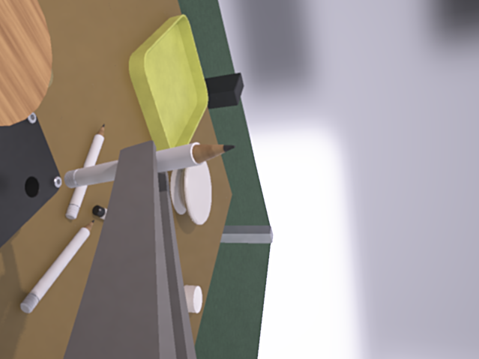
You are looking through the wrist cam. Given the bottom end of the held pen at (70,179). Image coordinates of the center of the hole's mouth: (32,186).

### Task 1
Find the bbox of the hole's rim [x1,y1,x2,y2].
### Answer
[25, 176, 39, 197]
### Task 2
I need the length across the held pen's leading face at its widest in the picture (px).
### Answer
13
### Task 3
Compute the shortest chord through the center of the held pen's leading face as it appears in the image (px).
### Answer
11
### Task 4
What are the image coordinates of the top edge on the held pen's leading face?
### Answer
(69,173)
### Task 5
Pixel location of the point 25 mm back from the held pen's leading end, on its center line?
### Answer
(101,173)
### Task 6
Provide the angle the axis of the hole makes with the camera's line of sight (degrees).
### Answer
48
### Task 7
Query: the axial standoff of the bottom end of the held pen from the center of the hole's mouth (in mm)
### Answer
24.1
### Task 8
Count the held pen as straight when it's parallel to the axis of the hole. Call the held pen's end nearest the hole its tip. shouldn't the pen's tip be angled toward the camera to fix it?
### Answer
yes
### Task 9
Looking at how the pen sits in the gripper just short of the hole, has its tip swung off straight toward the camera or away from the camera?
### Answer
Its tip has swung 17° away from the camera.
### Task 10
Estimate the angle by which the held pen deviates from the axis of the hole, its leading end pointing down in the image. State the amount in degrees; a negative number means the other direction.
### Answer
5
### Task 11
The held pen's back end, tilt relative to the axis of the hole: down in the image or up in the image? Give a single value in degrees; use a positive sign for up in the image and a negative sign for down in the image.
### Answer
5
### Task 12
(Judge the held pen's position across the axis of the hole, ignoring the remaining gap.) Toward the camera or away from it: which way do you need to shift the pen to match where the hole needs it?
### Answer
Toward
